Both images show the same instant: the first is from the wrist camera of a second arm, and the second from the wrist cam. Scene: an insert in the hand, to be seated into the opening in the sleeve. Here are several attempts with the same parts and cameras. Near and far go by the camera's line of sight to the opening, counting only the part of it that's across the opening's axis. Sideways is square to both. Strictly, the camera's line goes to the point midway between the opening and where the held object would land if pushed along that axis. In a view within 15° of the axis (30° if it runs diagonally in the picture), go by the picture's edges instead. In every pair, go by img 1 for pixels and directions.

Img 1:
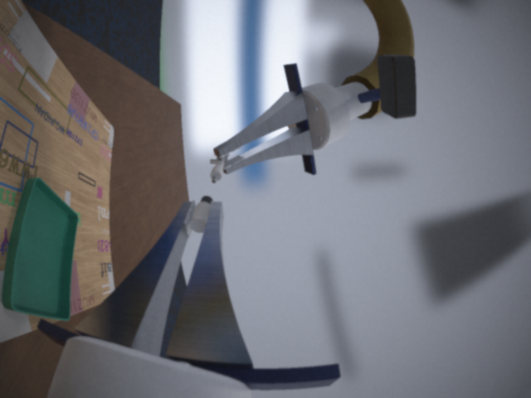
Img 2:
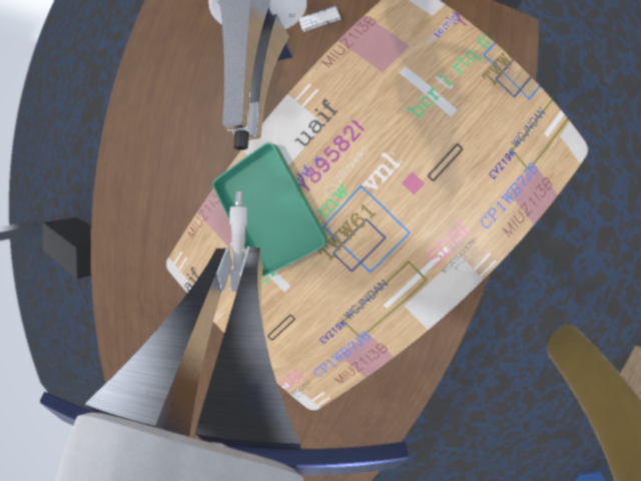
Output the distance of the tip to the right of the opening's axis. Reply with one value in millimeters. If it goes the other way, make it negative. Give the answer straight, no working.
0.0
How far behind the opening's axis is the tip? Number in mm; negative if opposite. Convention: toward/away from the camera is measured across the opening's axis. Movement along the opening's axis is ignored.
0.0
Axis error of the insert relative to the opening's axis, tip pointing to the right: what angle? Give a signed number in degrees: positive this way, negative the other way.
0.0
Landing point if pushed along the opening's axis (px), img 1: (207, 200)

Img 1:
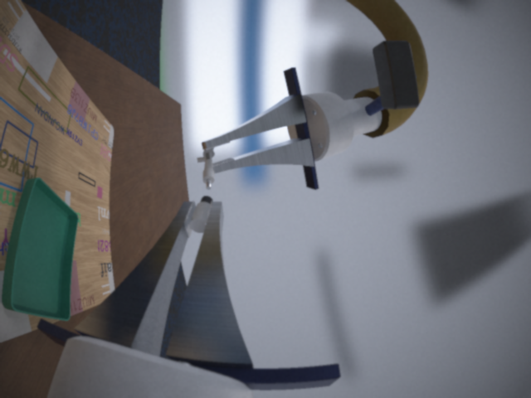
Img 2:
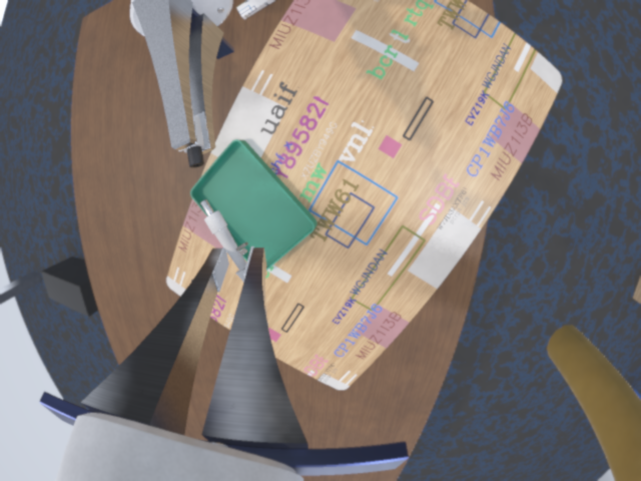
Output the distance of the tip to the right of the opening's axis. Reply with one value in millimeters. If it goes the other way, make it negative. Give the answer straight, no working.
-2.0
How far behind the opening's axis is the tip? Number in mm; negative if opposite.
+3.4
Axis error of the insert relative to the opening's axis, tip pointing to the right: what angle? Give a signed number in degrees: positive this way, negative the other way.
+14.9
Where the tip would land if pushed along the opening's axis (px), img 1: (203, 203)

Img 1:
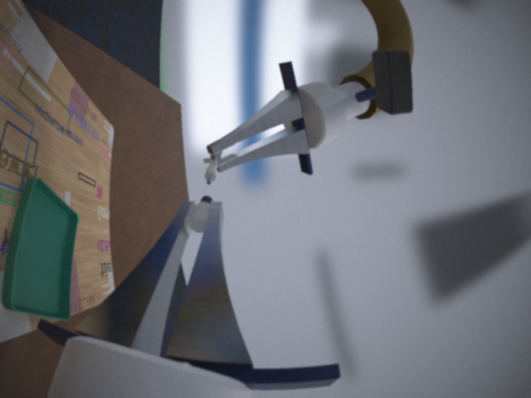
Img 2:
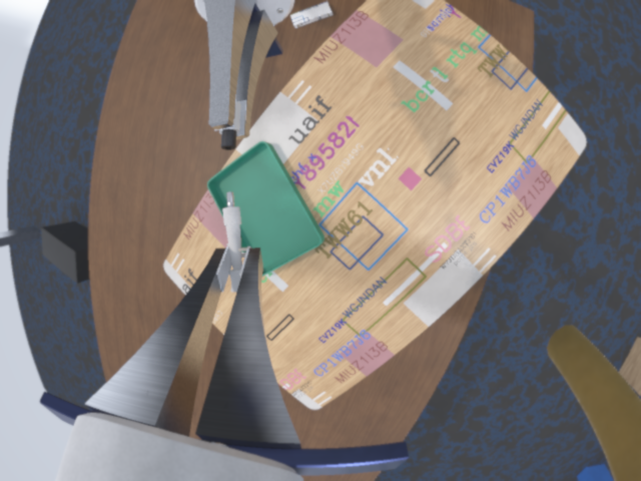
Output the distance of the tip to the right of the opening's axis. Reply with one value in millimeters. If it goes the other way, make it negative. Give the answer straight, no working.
-3.4
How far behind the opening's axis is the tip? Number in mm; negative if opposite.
+2.3
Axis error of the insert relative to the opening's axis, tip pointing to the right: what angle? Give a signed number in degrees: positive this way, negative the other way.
+4.1
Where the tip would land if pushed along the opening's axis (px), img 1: (201, 201)

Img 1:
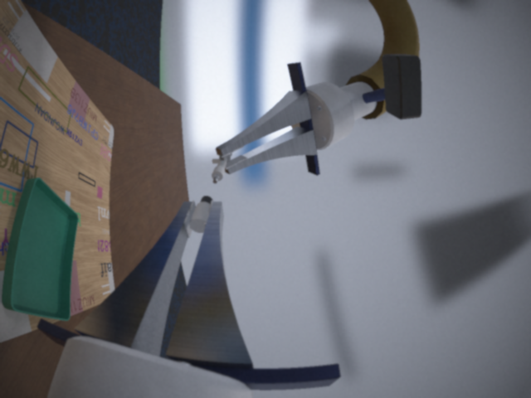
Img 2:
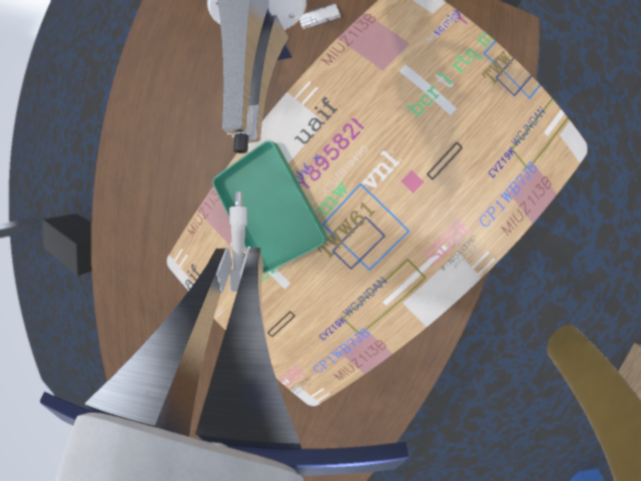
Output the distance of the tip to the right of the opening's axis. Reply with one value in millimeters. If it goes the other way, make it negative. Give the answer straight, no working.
+0.9
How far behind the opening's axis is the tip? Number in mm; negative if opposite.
-1.1
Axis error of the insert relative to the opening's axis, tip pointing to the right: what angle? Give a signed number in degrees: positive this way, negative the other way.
-1.7
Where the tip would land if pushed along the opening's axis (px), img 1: (208, 199)

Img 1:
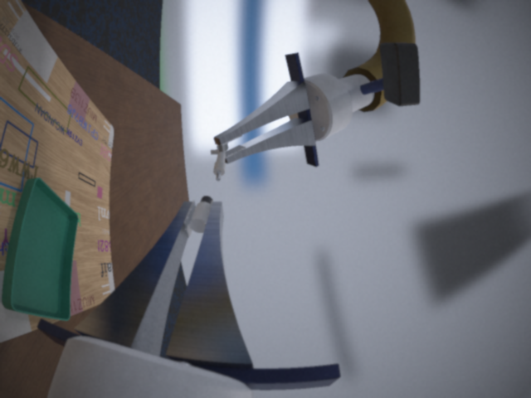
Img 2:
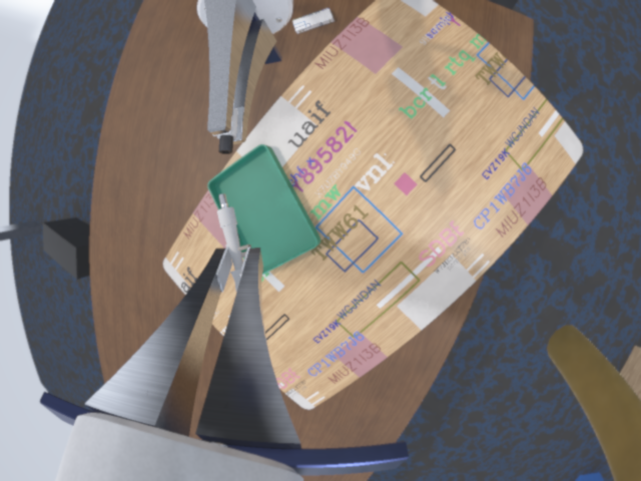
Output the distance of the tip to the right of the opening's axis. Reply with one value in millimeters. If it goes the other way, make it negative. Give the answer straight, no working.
+2.8
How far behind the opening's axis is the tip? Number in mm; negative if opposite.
-2.7
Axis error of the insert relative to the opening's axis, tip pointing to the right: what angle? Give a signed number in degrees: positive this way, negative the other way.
+8.0
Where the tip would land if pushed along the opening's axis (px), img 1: (211, 198)

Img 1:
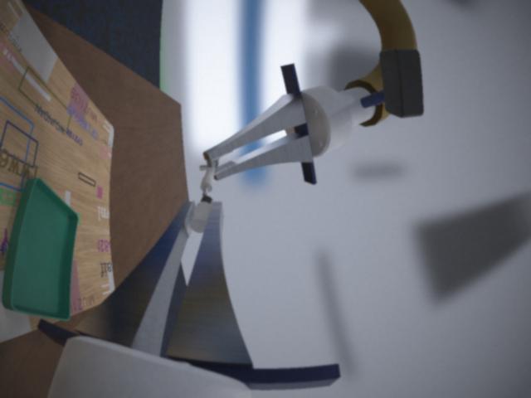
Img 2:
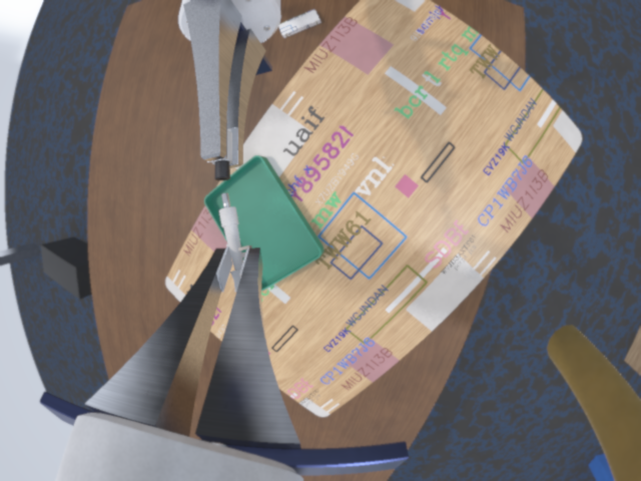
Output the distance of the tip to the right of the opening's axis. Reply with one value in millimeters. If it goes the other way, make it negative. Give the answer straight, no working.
-3.1
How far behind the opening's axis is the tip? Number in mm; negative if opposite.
+2.5
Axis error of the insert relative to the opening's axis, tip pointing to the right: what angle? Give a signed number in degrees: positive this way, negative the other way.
+4.8
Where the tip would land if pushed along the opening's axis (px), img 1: (202, 201)
